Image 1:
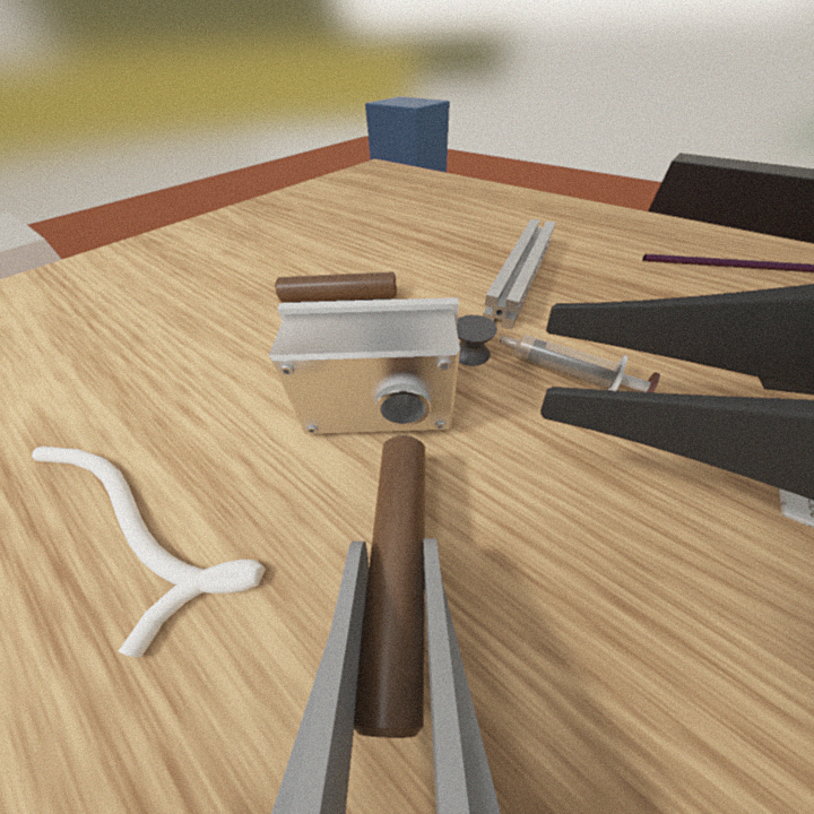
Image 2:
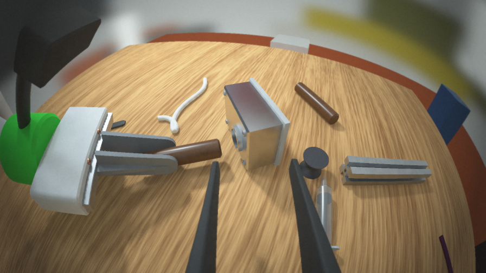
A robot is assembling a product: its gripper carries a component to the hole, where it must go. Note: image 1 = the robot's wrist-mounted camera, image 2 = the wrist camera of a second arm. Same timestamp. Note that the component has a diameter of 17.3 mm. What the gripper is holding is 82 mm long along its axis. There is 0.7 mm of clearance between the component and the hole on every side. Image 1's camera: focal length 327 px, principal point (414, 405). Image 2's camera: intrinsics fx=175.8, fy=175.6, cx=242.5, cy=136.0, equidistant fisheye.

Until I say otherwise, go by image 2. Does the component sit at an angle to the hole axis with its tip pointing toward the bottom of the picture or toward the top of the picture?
down
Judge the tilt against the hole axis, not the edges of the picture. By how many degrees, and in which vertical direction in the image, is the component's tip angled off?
2.7° down
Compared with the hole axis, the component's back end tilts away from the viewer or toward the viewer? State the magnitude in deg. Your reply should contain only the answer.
1.9 degrees away
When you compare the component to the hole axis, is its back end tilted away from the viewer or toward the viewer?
away
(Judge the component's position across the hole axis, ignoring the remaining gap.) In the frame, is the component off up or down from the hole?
down
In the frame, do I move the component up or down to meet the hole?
up
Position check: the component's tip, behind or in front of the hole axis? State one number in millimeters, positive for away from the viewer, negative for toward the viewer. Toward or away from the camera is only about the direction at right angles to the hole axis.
4.6
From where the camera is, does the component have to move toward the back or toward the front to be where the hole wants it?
front
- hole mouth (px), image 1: (402, 410)
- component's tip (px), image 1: (404, 445)
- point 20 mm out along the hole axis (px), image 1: (403, 450)
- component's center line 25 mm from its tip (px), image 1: (400, 504)
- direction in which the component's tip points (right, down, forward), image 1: [0.03, -0.75, 0.66]
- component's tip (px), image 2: (220, 147)
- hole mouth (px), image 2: (234, 138)
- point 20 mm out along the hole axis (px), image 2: (212, 144)
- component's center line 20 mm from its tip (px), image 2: (198, 152)
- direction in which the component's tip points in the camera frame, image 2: [0.96, -0.19, 0.19]
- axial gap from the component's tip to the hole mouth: 13.2 mm
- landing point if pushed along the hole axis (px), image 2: (234, 144)
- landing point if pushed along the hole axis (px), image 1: (404, 419)
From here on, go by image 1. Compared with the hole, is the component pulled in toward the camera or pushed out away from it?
Pushed out
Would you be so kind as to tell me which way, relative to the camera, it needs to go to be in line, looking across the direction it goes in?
Toward the camera
